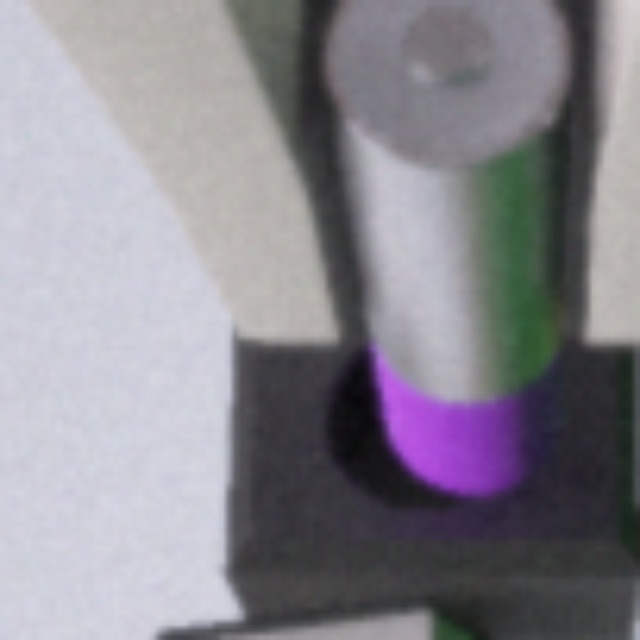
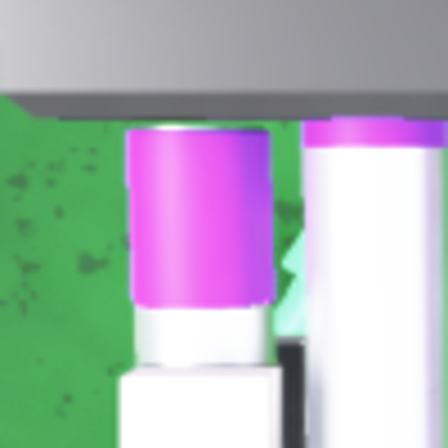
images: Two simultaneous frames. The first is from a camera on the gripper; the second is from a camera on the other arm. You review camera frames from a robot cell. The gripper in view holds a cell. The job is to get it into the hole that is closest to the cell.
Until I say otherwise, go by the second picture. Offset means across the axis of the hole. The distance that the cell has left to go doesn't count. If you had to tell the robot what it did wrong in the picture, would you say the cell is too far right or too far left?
I'd say it's too far right.
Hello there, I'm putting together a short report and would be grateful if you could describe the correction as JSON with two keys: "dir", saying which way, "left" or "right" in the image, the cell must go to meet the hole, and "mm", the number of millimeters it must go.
{"dir": "left", "mm": 1.2}
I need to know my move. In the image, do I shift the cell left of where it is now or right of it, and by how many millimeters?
Left of it, 1.2 mm
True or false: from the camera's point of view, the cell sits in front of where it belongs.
False
